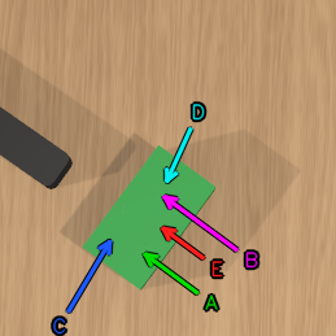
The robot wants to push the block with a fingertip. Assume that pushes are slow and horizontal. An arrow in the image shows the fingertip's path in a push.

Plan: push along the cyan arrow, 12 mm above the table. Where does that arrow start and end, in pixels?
From (190, 129) to (167, 180)

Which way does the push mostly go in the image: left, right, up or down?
down

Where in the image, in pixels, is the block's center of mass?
(149, 218)

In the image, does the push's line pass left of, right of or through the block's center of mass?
Through it

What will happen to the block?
It slides along with almost no turn.
